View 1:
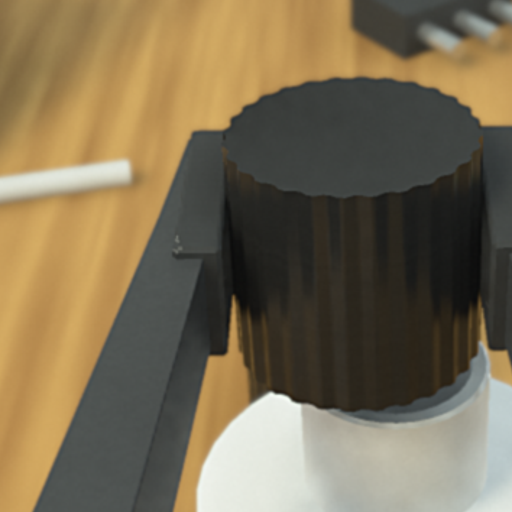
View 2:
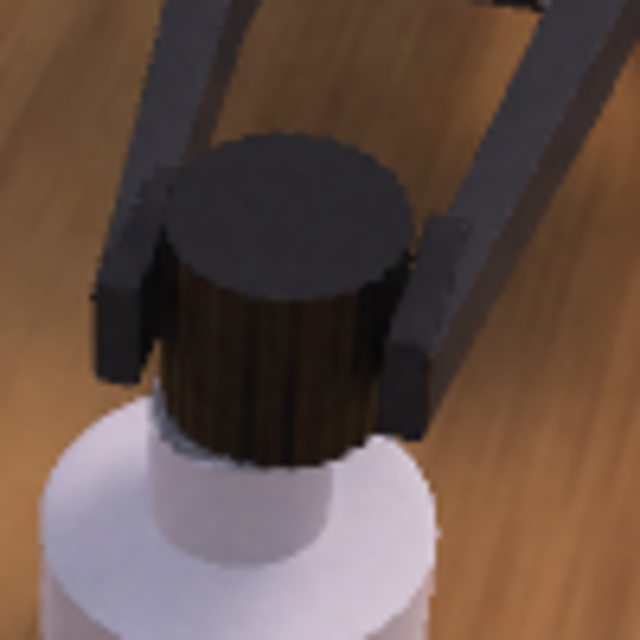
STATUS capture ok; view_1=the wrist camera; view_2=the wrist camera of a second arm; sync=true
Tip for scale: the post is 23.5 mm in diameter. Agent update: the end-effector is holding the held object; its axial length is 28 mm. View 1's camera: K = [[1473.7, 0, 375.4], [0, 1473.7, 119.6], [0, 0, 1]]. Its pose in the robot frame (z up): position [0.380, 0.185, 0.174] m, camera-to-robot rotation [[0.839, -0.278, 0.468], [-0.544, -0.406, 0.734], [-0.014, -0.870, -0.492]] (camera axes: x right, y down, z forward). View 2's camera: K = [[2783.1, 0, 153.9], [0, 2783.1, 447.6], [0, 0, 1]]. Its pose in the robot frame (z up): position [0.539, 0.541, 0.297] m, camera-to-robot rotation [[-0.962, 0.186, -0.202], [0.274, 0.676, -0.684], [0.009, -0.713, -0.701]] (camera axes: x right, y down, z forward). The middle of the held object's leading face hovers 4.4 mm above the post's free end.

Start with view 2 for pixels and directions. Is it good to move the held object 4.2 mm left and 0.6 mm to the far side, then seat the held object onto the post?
No. Swing the held object's top 2 deg to the far side, pivoting on its bottom. Then make that move, and slide it straight on.
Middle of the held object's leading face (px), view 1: (359, 335)
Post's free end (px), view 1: (394, 361)
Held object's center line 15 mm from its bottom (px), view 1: (355, 229)
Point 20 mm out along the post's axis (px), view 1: (393, 225)
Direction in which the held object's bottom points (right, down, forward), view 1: [0.02, 0.89, 0.46]
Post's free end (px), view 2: (243, 403)
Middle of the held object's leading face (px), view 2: (278, 382)
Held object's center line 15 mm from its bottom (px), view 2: (283, 294)
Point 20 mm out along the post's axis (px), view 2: (248, 281)
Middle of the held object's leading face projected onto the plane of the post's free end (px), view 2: (277, 408)
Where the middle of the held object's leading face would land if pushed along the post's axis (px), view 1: (360, 364)
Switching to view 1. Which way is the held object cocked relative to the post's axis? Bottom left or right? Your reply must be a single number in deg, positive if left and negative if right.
-1
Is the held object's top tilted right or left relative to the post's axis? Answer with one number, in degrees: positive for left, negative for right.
1
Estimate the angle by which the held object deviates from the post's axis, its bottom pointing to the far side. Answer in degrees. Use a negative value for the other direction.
-2
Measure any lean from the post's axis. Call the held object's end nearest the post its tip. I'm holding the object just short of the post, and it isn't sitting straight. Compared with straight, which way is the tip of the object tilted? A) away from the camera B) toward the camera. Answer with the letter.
B
